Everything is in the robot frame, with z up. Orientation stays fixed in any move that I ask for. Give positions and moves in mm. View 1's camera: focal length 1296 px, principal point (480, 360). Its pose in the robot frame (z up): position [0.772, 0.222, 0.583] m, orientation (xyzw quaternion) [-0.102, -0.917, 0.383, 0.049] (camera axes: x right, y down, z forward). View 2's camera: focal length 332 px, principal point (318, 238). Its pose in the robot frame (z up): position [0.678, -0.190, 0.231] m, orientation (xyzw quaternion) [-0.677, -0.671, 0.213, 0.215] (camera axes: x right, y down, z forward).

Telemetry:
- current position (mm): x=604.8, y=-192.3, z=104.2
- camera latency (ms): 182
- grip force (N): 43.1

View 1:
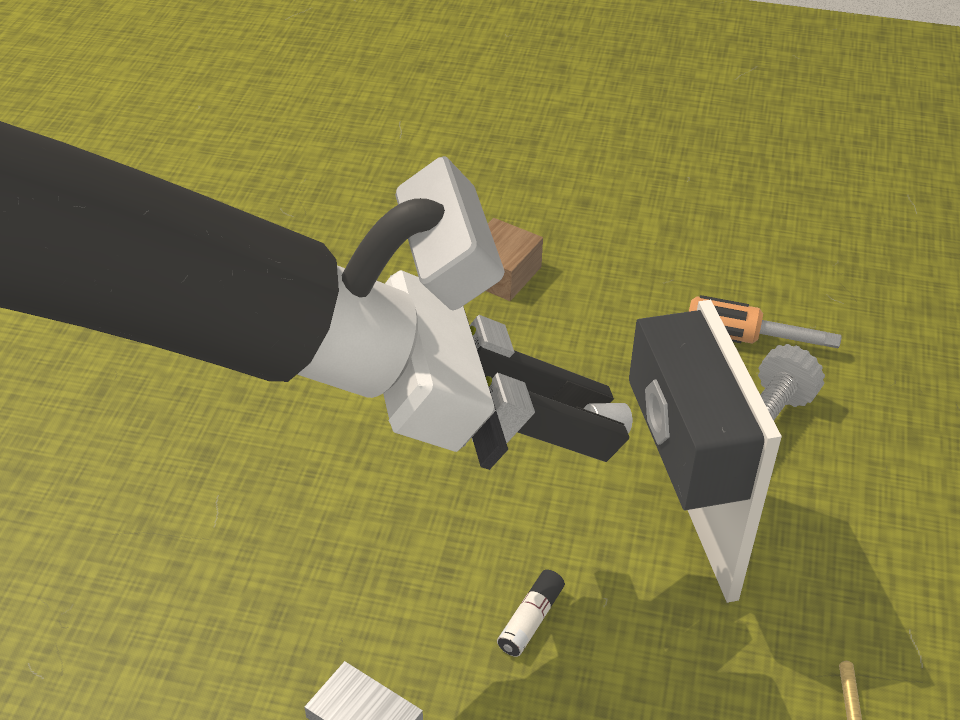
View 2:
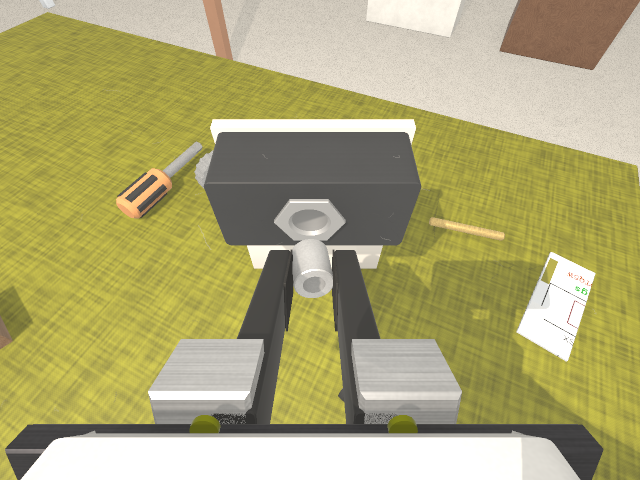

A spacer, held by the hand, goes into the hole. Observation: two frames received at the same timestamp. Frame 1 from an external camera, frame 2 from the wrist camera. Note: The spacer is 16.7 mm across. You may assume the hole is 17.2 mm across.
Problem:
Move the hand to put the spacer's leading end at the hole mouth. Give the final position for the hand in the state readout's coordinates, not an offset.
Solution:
x=588.1, y=-192.3, z=105.2

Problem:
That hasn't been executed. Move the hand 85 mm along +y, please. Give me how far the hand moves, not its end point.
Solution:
x=0.0, y=85.0, z=0.0
